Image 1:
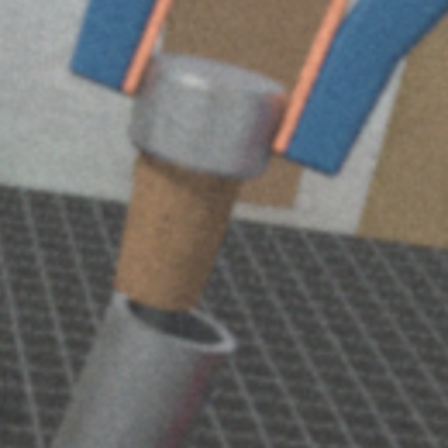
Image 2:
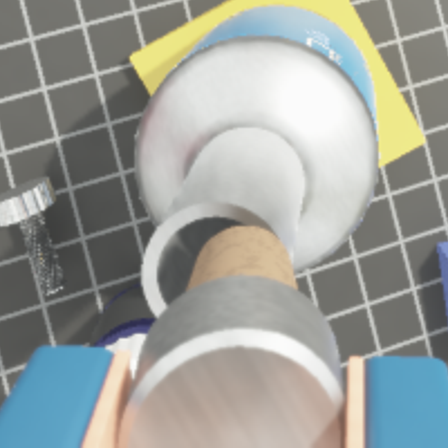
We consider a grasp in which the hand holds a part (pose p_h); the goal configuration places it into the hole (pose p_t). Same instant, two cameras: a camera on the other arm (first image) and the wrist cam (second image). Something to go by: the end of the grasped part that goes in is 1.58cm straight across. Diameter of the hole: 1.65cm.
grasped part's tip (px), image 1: [155, 294]
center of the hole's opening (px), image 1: [174, 320]
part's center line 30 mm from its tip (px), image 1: [208, 107]
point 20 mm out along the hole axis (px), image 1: [223, 204]
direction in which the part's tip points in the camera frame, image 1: [-0.22, 0.90, 0.36]
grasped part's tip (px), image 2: [243, 273]
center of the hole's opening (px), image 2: [215, 274]
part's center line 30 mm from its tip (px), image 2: [237, 413]
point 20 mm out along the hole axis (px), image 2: [186, 354]
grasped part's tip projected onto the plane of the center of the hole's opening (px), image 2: [246, 261]
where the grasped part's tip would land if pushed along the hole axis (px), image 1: [147, 313]
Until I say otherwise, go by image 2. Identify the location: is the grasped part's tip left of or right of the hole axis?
right
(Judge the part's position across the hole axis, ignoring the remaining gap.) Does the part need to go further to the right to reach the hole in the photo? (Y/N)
N
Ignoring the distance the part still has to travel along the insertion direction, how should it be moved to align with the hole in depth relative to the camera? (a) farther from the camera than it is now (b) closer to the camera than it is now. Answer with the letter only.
a
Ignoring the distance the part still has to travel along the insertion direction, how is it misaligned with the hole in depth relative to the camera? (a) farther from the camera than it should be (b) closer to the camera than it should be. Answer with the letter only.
b
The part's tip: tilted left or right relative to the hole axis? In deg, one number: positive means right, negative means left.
-6
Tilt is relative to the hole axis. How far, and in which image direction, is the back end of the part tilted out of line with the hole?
6° to the right
